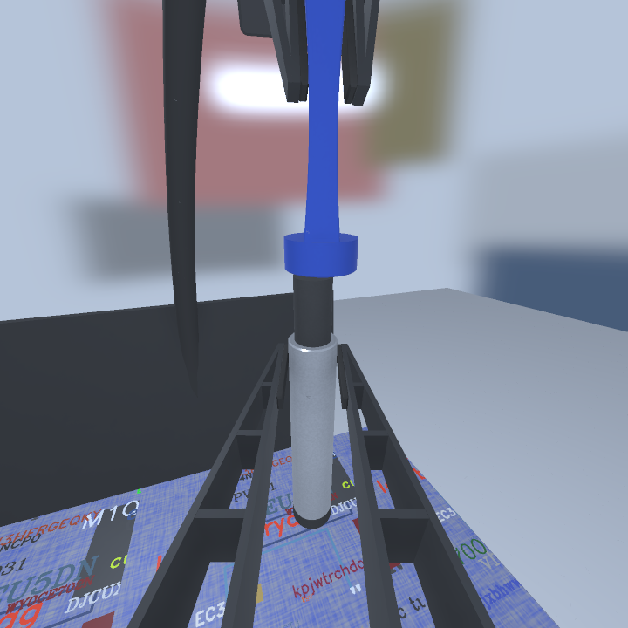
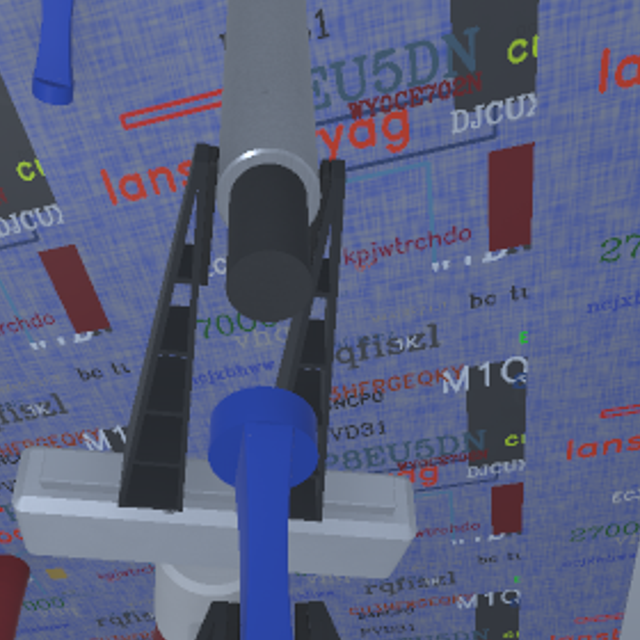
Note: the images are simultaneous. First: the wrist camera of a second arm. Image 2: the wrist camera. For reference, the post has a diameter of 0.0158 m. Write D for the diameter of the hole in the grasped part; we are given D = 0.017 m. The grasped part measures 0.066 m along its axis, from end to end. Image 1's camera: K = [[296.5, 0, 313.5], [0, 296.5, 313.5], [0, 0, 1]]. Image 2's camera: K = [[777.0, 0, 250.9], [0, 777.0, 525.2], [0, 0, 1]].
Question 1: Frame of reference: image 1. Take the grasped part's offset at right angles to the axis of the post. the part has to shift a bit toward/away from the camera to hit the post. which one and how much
away, 26 mm
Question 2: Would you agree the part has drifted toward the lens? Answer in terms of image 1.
Yes
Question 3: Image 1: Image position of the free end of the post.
[313, 275]
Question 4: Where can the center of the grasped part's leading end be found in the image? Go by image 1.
[320, 268]
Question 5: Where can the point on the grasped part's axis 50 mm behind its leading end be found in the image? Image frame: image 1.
[323, 58]
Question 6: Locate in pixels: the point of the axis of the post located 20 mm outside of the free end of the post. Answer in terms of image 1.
[313, 222]
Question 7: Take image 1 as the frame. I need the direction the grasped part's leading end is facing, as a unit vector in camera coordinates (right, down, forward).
[-0.01, 0.92, 0.38]
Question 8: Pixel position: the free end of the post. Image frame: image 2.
[269, 288]
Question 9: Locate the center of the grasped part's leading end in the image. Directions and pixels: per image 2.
[263, 423]
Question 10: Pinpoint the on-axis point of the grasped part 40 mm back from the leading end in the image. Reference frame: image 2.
[263, 596]
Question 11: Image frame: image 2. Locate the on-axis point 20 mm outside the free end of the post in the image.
[269, 364]
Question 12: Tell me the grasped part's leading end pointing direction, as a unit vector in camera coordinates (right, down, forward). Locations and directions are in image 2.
[0.01, -0.81, 0.58]
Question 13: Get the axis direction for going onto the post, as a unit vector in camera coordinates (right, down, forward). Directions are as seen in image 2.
[0.01, -0.81, 0.58]
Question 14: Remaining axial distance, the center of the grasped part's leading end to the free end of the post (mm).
9 mm
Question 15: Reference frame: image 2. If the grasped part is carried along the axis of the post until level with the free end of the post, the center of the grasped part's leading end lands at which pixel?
[263, 391]
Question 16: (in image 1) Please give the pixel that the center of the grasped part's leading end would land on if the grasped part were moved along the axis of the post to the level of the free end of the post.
[320, 297]
